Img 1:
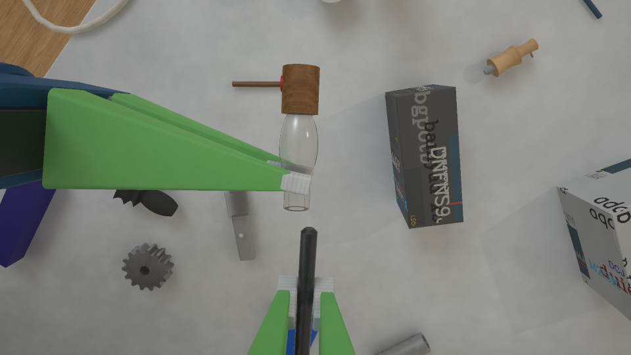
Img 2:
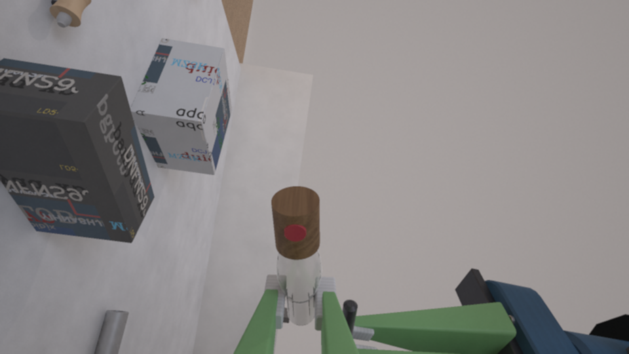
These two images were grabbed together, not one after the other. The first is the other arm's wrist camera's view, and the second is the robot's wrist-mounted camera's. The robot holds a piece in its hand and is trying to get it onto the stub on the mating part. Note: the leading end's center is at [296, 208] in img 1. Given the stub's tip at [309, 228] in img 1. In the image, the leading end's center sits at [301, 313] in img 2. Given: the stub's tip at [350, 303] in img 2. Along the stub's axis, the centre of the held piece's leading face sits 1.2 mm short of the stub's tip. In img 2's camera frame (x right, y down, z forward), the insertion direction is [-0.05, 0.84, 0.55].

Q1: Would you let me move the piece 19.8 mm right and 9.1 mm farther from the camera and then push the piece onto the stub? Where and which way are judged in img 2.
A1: Not yet. Tilt the piece's rear end 4° right, pivoting on its leading end. Then make that move, and push it straight on.
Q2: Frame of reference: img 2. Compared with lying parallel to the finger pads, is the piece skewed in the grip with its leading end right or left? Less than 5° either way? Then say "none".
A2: none
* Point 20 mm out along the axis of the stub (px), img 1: [312, 175]
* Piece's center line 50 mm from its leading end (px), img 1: [300, 88]
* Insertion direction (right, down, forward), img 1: [-0.06, 0.98, 0.19]
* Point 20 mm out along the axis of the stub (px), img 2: [356, 270]
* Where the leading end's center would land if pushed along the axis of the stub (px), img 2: [301, 315]
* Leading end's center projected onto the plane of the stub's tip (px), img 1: [296, 211]
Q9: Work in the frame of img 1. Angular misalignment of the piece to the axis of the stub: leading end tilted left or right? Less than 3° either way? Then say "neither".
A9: neither
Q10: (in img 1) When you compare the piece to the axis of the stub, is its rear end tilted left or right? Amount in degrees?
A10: Left, 1°
